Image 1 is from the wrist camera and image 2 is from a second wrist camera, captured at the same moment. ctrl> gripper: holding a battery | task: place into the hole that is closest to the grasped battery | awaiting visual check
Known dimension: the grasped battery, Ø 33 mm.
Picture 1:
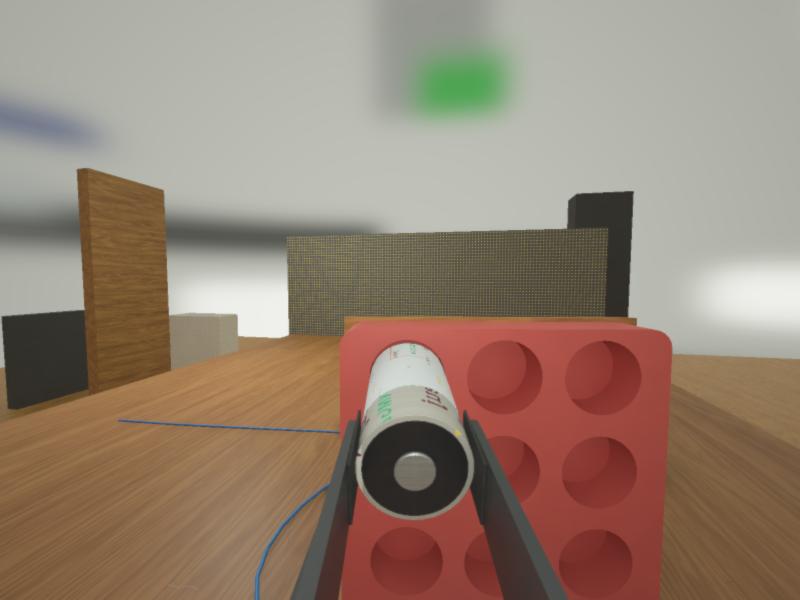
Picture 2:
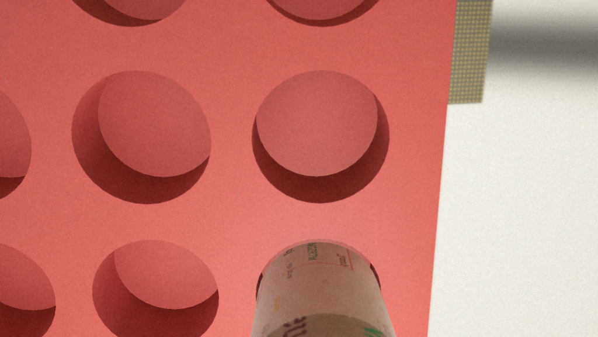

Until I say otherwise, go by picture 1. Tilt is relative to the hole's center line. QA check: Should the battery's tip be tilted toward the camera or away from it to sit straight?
The tip should be tilted 8° away from the camera.
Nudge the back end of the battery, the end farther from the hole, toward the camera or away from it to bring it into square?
Toward the camera
